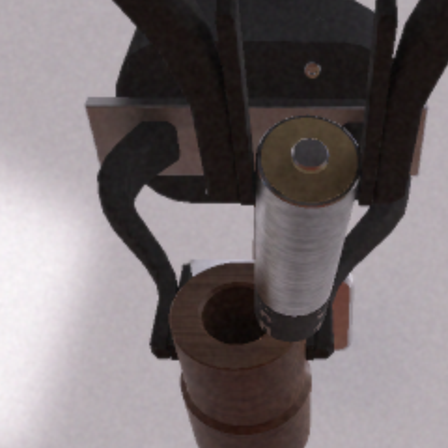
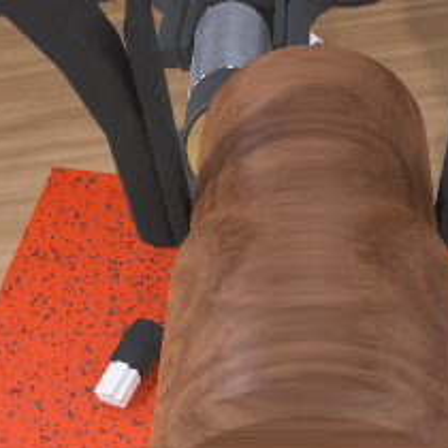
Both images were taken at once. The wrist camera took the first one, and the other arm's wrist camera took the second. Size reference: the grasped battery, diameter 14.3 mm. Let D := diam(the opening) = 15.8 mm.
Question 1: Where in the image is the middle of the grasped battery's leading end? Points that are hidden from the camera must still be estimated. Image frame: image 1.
(290, 309)

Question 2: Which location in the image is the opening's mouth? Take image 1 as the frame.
(237, 312)

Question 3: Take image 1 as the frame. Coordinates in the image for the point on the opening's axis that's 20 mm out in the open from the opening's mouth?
(229, 248)

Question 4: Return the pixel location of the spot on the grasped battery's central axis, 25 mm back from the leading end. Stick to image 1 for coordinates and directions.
(297, 249)

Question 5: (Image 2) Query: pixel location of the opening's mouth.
(313, 155)

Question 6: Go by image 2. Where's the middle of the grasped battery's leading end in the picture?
(232, 152)

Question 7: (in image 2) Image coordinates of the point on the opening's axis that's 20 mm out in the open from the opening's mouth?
(313, 65)

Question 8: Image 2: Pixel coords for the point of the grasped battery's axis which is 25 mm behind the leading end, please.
(232, 91)

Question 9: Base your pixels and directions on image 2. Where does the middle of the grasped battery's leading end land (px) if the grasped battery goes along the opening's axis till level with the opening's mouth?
(229, 191)

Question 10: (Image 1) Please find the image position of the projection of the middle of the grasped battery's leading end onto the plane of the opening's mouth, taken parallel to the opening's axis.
(290, 334)

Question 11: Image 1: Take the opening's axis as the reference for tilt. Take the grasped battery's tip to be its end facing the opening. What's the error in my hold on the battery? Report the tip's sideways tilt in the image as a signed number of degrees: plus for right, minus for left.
-2.6°

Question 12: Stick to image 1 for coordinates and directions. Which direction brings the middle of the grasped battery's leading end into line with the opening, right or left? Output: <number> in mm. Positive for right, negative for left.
-11.0

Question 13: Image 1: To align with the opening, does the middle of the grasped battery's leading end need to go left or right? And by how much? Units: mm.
11.0 mm left

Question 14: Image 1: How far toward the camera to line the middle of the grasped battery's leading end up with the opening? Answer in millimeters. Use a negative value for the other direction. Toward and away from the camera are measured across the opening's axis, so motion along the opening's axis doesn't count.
-6.8

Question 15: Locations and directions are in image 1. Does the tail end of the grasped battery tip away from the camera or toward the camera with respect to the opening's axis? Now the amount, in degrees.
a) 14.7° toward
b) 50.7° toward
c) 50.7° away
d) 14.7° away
a

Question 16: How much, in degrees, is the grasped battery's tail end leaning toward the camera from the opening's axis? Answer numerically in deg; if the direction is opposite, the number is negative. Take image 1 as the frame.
14.7

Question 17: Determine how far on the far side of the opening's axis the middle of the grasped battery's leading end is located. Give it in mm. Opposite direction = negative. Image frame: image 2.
6.7

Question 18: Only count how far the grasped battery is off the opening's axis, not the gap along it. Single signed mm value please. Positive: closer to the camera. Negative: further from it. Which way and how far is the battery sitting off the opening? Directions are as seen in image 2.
-6.7

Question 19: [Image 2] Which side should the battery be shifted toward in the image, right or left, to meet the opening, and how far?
Right, 11.1 mm

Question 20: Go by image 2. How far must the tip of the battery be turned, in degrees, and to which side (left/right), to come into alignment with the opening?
2.8 degrees, left

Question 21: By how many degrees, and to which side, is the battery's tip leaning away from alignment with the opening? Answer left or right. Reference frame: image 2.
2.8 degrees, right
